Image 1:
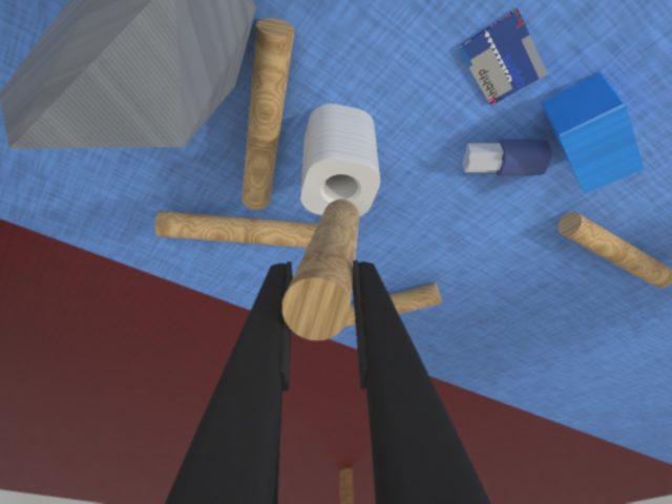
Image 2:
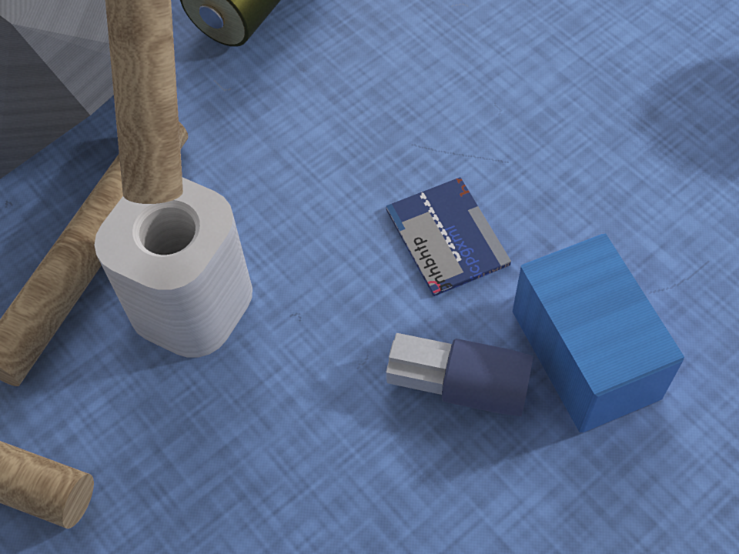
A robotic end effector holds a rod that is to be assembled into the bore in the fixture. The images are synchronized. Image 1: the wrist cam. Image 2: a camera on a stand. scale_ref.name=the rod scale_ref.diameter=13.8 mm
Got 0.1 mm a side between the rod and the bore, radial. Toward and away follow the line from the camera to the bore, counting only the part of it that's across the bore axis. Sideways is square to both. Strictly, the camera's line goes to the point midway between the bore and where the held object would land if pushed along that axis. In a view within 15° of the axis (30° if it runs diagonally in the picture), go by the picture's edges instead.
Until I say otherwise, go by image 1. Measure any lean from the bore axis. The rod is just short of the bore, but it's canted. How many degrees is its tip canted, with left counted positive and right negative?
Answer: -4°

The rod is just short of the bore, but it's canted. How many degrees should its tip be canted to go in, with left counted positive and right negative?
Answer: +4°

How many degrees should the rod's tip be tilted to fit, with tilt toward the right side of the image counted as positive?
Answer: -4°

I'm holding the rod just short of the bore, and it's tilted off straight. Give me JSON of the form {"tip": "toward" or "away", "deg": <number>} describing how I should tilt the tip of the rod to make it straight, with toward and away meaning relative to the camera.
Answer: {"tip": "toward", "deg": 34}

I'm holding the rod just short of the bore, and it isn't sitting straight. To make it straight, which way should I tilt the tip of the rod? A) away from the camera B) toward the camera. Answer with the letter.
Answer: B

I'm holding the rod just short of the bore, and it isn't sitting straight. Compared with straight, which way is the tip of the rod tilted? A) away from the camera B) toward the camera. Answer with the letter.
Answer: A
